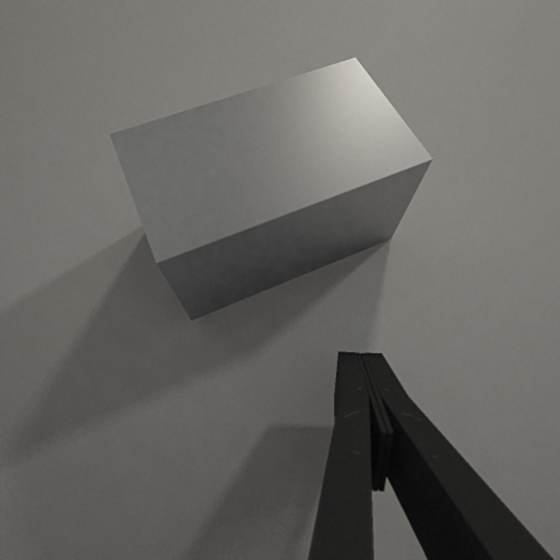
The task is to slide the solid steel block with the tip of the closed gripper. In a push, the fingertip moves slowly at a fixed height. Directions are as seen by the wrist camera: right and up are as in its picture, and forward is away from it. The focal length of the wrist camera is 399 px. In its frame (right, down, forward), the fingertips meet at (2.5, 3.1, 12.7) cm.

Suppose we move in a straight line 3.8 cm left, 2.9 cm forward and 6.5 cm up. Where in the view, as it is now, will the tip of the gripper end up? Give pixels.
(245, 192)

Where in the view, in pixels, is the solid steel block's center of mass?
(270, 194)

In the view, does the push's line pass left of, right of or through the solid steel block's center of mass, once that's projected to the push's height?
Left of it

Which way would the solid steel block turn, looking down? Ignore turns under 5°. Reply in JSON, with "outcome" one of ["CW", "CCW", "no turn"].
{"outcome": "CW"}

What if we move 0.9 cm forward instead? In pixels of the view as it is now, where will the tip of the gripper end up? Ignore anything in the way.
(352, 370)

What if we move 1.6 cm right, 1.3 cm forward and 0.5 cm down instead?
(397, 381)

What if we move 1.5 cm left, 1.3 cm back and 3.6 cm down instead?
(314, 512)

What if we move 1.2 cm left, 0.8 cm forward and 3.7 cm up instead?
(316, 262)

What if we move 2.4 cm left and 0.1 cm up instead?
(281, 372)
